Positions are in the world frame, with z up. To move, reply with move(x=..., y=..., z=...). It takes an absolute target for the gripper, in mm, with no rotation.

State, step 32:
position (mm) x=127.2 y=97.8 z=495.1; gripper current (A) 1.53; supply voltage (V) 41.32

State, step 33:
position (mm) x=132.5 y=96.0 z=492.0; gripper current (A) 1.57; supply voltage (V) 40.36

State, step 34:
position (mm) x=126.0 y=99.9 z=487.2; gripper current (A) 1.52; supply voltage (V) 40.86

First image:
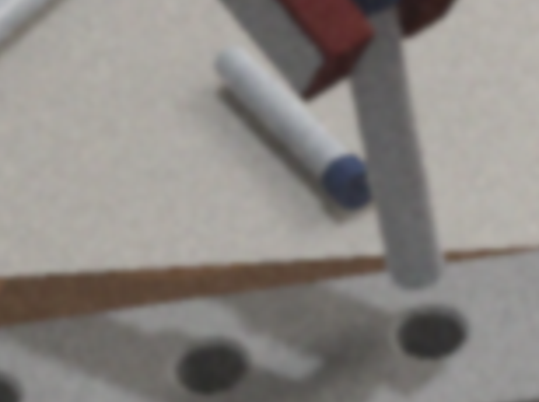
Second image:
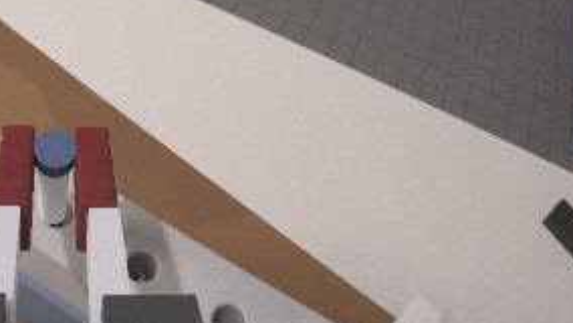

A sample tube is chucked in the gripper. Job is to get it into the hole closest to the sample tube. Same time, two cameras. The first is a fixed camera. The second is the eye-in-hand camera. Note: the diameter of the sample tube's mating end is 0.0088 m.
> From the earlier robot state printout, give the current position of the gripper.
x=126.0 y=99.9 z=487.2
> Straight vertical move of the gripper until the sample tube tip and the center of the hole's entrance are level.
move(x=126.0, y=99.9, z=478.9)
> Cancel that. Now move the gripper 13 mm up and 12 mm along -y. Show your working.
Now at x=126.0 y=99.9 z=487.2
Move by x=0.0 y=-12.0 z=13.0
x: 126.0 + 0.0 = 126.0
y: 99.9 - 12.0 = 87.9
z: 487.2 + 13.0 = 500.2
=> move(x=126.0, y=87.9, z=500.2)
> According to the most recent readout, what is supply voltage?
40.86 V
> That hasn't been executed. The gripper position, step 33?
x=132.5 y=96.0 z=492.0
